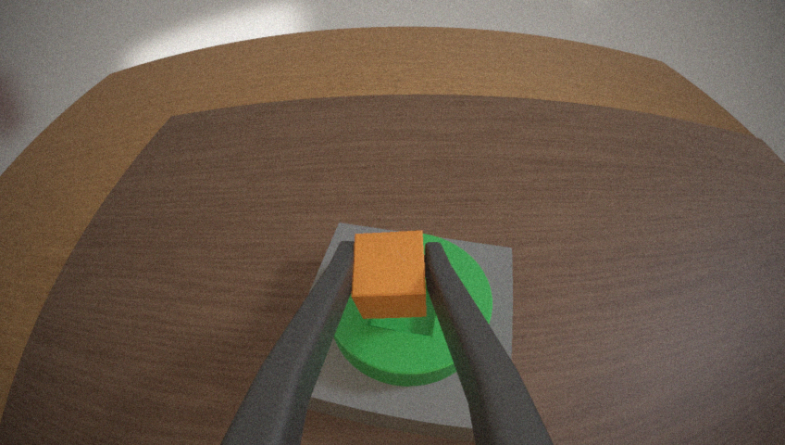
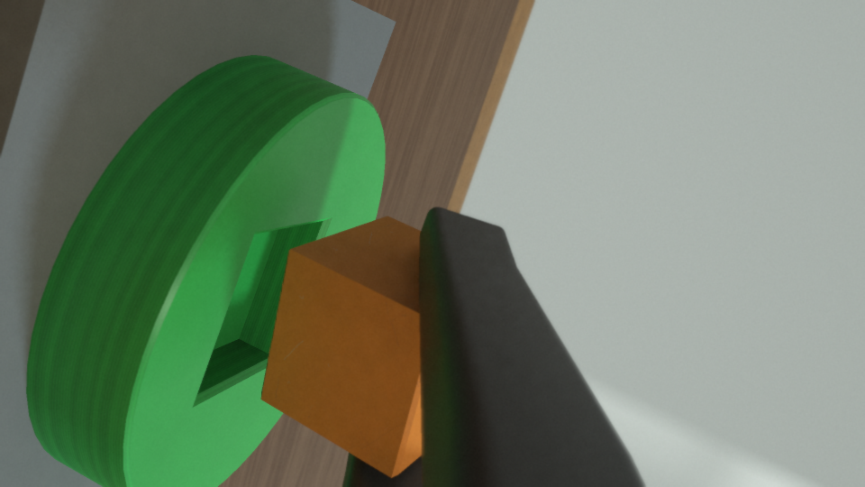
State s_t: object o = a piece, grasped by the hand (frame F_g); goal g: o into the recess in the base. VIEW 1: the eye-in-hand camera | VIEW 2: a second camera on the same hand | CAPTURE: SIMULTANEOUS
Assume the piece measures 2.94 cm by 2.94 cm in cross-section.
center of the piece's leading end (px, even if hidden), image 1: (394, 289)
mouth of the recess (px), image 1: (404, 302)
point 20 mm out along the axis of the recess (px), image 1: (405, 280)
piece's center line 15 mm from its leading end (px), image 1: (391, 276)
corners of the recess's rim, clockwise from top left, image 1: (381, 273), (438, 282), (430, 334), (367, 323)
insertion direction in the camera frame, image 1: [0.01, 0.70, 0.71]
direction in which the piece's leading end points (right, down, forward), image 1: [0.09, 0.56, 0.82]
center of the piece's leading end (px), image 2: (324, 301)
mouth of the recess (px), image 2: (267, 304)
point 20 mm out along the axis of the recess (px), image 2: (361, 351)
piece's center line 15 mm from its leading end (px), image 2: (390, 336)
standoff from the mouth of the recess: 9.9 mm
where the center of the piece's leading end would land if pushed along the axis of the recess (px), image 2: (278, 279)
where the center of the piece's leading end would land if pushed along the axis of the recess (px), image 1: (394, 300)

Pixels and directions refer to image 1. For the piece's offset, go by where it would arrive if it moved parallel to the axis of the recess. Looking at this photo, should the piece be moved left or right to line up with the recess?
It should be moved right.

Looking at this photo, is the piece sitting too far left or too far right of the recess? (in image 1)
It's sitting too far left.

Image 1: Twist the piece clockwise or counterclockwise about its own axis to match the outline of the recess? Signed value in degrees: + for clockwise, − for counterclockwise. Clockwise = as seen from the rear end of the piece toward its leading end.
12

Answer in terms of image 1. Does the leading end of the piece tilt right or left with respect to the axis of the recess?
right

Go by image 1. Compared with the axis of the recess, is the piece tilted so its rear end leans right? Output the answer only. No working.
no

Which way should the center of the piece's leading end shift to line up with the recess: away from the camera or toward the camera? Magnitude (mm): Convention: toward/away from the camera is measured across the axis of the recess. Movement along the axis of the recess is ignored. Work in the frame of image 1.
toward, 1.4 mm

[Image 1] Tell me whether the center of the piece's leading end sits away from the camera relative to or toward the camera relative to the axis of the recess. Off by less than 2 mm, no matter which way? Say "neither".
neither

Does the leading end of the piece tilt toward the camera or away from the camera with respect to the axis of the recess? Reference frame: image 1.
away

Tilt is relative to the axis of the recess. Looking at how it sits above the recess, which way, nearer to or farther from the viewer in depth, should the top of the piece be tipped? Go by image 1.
Away from the viewer
